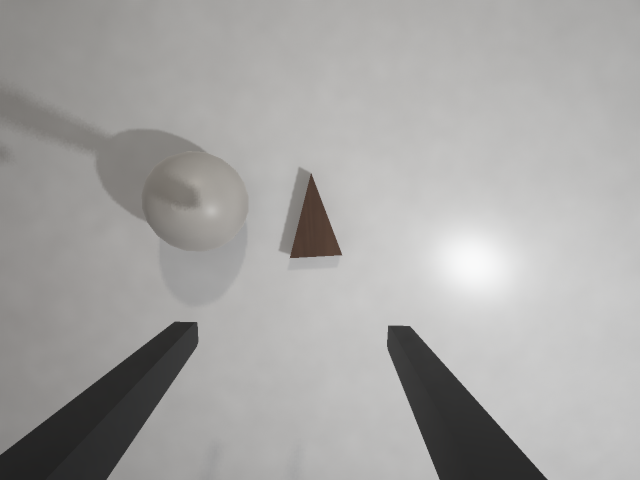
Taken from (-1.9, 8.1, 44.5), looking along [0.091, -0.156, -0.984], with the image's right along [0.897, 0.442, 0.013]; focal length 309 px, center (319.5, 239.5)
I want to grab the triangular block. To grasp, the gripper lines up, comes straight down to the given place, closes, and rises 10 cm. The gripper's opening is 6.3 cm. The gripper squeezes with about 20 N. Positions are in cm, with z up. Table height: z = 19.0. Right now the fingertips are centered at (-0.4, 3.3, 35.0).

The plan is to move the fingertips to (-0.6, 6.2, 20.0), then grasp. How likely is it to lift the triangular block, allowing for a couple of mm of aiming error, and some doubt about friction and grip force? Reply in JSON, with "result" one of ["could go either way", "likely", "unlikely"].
{"result": "could go either way"}
